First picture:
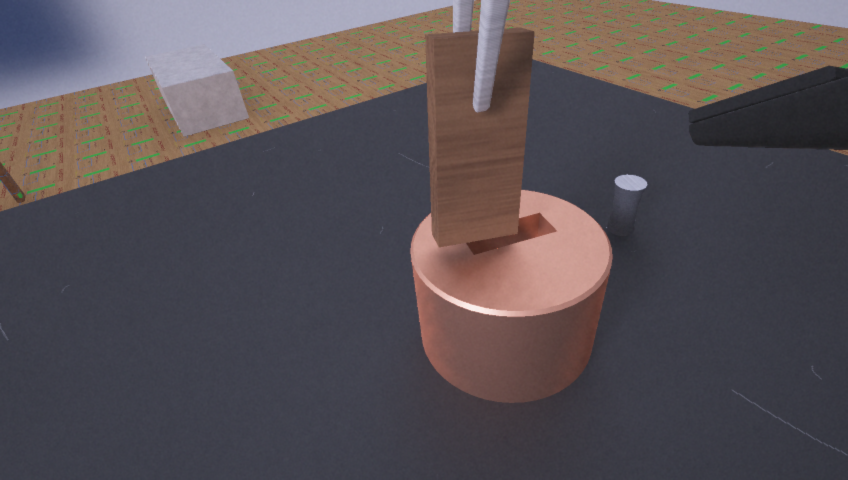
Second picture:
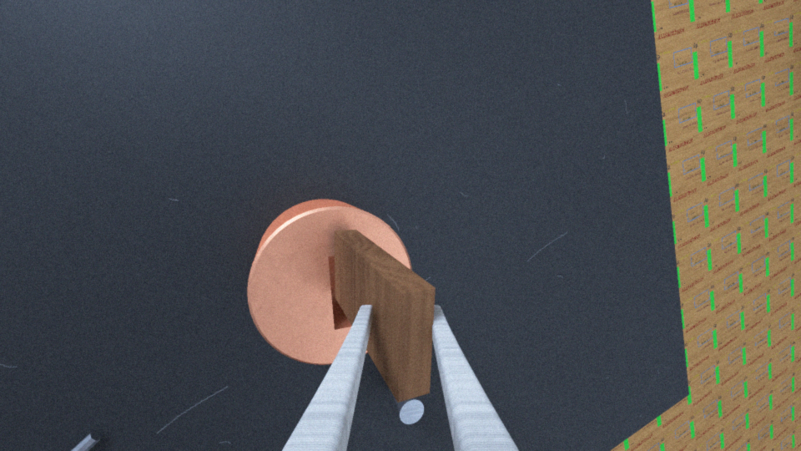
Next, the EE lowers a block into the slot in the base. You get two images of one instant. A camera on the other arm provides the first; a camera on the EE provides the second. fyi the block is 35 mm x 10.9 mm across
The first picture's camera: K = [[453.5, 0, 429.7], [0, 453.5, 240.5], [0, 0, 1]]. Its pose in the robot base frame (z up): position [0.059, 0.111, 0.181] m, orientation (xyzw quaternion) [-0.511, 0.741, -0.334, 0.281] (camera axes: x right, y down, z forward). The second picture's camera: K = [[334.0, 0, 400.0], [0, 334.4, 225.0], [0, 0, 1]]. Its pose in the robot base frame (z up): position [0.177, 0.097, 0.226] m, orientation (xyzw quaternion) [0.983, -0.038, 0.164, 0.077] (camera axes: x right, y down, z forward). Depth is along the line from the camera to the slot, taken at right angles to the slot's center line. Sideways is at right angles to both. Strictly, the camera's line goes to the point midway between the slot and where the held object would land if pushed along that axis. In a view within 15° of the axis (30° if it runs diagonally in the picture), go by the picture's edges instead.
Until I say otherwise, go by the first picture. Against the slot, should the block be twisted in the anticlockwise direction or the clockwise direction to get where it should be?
anticlockwise

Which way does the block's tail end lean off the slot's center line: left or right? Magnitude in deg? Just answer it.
2 deg right

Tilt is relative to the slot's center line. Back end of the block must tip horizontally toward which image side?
Left

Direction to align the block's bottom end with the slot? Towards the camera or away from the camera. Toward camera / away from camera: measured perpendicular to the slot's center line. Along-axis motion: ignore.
away

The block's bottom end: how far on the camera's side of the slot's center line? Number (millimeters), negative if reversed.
+6.9

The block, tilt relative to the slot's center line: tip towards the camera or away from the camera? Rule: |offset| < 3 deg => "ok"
towards

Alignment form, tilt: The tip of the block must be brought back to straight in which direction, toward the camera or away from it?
The tip must be brought back 6° away from the camera.
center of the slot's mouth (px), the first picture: (508, 232)
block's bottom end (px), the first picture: (474, 234)
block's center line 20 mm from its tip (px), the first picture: (475, 192)
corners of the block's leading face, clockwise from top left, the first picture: (431, 234), (507, 221), (517, 233), (438, 247)
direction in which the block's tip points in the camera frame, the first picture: [0.03, 0.84, 0.53]
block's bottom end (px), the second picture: (345, 263)
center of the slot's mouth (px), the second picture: (346, 291)
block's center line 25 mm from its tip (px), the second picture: (360, 281)
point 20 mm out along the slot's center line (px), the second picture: (353, 305)
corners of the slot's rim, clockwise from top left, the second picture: (328, 256), (358, 252), (363, 324), (334, 329)
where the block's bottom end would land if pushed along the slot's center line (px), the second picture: (344, 261)
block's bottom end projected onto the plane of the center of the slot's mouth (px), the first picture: (474, 242)
